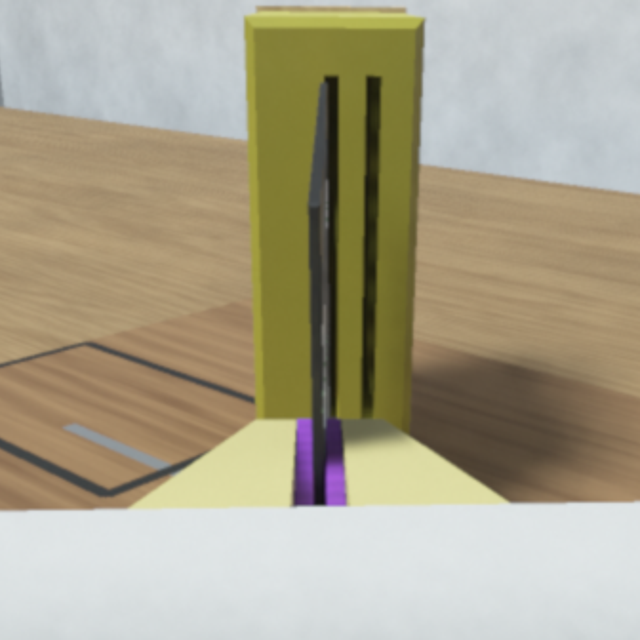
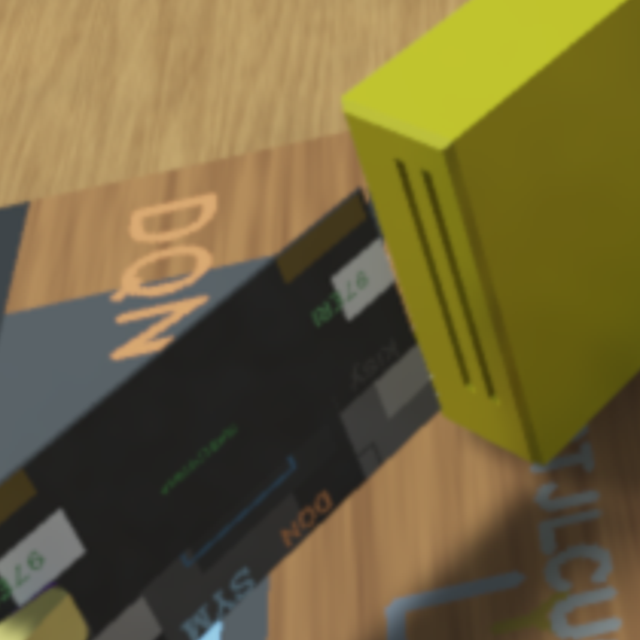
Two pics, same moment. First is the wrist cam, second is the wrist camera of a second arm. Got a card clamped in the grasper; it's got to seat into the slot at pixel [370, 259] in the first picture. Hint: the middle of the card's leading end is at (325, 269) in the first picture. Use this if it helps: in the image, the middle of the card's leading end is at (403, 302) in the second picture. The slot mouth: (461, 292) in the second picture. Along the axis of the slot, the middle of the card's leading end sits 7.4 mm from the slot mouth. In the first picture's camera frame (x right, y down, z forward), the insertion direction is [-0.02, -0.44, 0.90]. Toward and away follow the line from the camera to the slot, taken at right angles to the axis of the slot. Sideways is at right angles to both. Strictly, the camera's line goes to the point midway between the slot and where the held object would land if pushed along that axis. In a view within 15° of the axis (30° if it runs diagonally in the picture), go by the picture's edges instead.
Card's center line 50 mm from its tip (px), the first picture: (322, 384)
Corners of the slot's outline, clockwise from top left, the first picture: (365, 75), (381, 75), (374, 419), (360, 419)
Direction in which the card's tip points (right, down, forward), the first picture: [-0.01, -0.45, 0.89]
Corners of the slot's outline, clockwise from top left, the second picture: (420, 168), (430, 172), (498, 403), (489, 399)
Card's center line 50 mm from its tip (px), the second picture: (187, 494)
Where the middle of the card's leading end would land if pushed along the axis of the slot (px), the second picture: (431, 277)
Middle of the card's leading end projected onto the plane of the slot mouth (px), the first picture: (324, 258)
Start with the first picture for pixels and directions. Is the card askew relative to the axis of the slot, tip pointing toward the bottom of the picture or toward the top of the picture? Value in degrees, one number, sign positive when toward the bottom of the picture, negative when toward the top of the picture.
-1
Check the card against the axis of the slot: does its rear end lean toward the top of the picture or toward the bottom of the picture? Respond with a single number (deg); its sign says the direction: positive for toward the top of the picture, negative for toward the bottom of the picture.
-1
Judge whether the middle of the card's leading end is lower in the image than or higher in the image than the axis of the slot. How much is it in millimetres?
0 mm
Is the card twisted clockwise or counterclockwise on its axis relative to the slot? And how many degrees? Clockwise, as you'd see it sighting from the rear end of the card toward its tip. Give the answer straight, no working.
Counterclockwise, 1°
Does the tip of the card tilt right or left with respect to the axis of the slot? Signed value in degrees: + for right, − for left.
1
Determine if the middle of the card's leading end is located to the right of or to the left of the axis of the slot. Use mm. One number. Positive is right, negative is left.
-7
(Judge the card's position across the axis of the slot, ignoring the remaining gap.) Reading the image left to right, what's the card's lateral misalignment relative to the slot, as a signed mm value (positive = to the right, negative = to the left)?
-7 mm
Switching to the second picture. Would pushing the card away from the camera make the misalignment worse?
Yes
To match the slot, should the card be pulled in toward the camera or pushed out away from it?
Pulled in
